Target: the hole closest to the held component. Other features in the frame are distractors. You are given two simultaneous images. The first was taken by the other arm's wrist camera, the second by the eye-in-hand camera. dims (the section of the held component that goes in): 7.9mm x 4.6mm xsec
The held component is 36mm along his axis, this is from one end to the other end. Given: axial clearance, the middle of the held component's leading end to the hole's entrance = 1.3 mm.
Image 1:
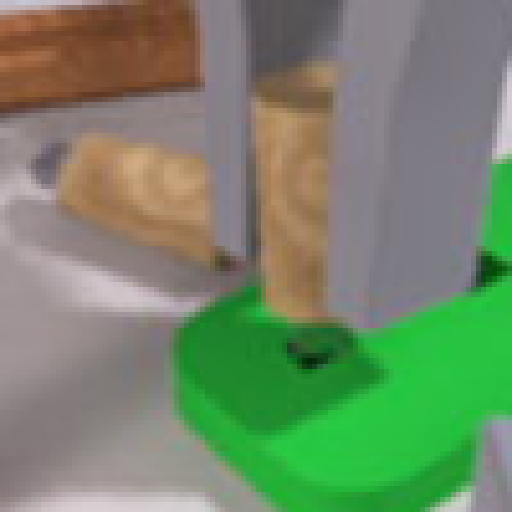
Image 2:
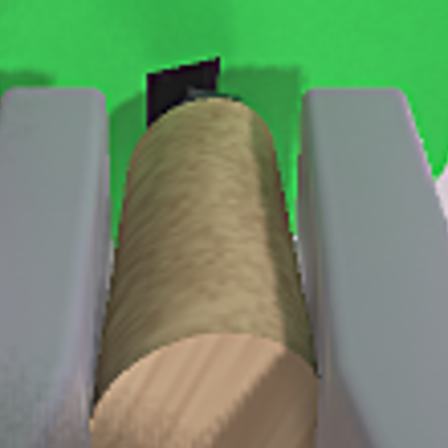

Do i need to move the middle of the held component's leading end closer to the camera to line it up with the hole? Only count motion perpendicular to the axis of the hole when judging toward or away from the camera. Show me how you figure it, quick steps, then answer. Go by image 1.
Image 1: tip at (319, 345), hole at (318, 345)
Image 2: tip at (199, 121), hole at (182, 104)
Let g be the gap along the axis, d the offset away from image 1's camera, and s the offset to the right in image 1
s ≈ 0.2 mm
In image 1 it looks -0.1 mm out along the axis: 0.76 g + 0.65 d = -0.1
In image 2 it looks 1.7 mm out along the axis: 0.66 g - 0.57 d - 0.49 s = 1.7
Solving: g = 1.3 mm, d = -1.7 mm
Final answer: No
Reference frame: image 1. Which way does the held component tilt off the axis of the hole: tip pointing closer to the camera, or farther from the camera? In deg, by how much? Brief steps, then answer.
If it were straight, the held component would be seen about 49° from end-on
It's seen about 58° from end-on
Its rear end leans 58 - 49 = 9° farther from the camera, so its tip points closer to the camera
Final answer: Closer, 9 deg
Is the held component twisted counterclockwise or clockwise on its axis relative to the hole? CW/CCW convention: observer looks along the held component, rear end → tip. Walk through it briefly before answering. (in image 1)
Across its tip, its midline runs from (292, 349) to (347, 342)
Matched to the hole, that would run from (297, 355) to (341, 336)
So it's rolled about 23° clockwise
Final answer: Clockwise
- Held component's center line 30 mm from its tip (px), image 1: (329, 135)
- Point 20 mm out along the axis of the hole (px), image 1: (323, 223)
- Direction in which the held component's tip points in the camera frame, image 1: [0.01, 0.82, 0.57]
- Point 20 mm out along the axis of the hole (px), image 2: (211, 272)
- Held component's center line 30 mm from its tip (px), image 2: (203, 369)
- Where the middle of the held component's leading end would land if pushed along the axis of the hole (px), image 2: (198, 111)
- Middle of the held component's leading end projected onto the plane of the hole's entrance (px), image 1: (319, 353)
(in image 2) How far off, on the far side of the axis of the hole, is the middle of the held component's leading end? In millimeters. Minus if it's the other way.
1.1
